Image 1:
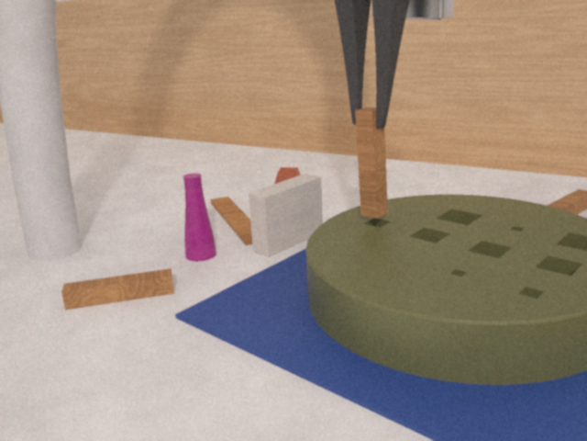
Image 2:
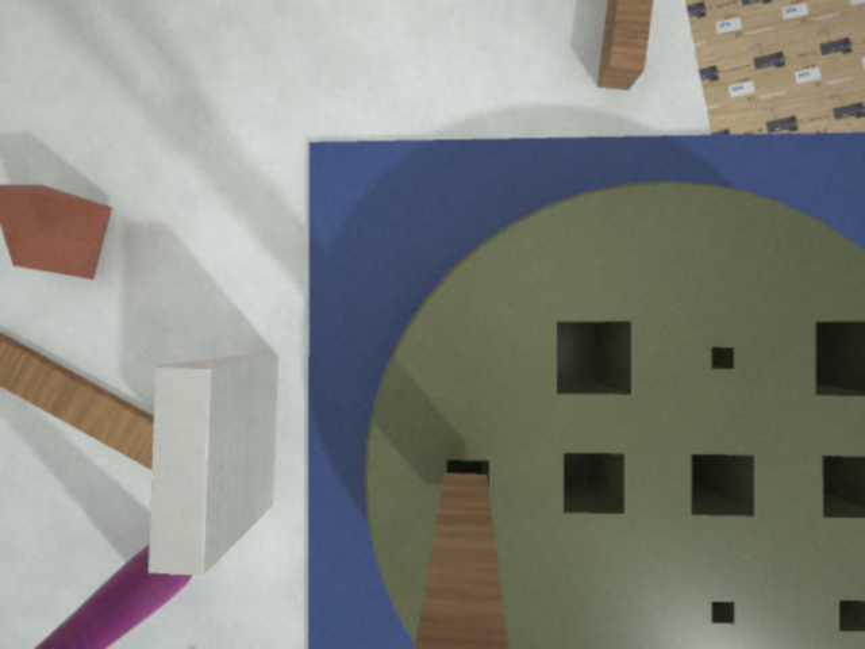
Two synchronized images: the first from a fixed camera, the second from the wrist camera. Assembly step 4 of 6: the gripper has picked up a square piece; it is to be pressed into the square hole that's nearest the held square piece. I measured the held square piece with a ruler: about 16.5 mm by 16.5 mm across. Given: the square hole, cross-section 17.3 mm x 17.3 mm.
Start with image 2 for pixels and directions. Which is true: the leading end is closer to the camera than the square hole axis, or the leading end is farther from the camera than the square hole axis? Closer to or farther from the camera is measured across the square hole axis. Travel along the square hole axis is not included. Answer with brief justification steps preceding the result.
Image 2: leading end at (465, 495), square hole at (468, 481)
Image 1: leading end at (374, 214), square hole at (377, 222)
Let g be the gap along the axis, d the offset away from image 2's camera, and s the offset to the right in image 2
s ≈ -1.7 mm
In image 2 it looks 4.8 mm out along the axis: 0.37 g + 0.93 d + 0.01 s = 4.8
In image 1 it looks 7.1 mm out along the axis: 0.93 g - 0.32 d - 0.16 s = 7.1
Solving: g = 8.0 mm, d = 2.0 mm
Final answer: Farther
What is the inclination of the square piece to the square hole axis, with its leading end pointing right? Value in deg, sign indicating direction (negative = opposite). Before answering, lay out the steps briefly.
Leading end at (465, 495)
50 mm back along its center line: (463, 577)
If it were straight, that would be at (473, 578)
The difference has a component of 9.9 px left
At about 3.88 px/mm, that's 9.9 / 3.88 = 2.6 mm
Its back end leans asin(2.6 / 50) = 3° that way, so its leading end points right
Final answer: 3
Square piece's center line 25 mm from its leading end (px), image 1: (373, 185)
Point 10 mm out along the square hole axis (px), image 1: (377, 211)
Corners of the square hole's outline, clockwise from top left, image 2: (446, 459), (489, 460), (489, 503), (446, 502)
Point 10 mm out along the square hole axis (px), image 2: (469, 491)
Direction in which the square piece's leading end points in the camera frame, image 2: [0.09, 0.01, 1.00]
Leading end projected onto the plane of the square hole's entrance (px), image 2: (464, 486)
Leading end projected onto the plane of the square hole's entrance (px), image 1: (374, 223)
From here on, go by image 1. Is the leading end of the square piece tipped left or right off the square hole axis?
Right
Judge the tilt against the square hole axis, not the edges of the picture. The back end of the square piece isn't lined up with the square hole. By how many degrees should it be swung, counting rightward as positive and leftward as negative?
+2°
